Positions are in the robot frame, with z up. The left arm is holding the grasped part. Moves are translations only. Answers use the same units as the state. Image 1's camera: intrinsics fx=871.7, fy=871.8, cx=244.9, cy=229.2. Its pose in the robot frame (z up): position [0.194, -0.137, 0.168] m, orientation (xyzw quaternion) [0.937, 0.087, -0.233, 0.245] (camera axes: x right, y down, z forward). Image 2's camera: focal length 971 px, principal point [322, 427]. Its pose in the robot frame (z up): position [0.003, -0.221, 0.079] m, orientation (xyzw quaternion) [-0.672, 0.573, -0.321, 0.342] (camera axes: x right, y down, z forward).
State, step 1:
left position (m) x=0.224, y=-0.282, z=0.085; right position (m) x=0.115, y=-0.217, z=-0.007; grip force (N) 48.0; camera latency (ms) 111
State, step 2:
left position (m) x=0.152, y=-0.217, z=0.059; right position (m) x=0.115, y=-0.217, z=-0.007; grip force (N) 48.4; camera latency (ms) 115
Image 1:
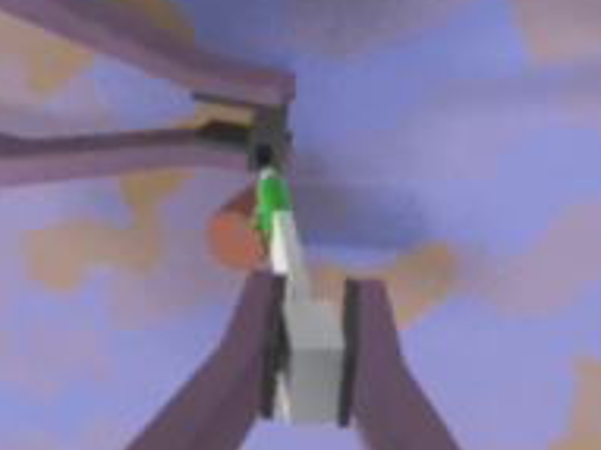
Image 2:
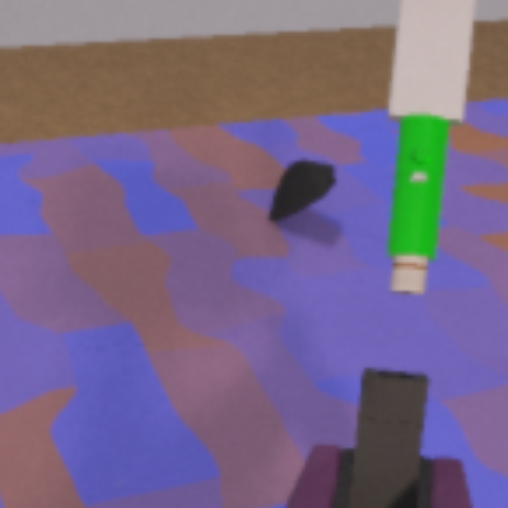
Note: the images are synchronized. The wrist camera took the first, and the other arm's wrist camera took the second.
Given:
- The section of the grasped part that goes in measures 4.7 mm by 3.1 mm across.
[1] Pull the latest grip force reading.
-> 48.4 N
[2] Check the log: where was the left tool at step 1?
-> x=0.224, y=-0.282, z=0.085
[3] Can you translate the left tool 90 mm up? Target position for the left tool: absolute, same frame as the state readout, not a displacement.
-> x=0.152, y=-0.217, z=0.149
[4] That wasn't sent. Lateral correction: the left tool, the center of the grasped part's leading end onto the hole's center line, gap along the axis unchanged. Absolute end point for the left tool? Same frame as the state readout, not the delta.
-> x=0.150, y=-0.217, z=0.060
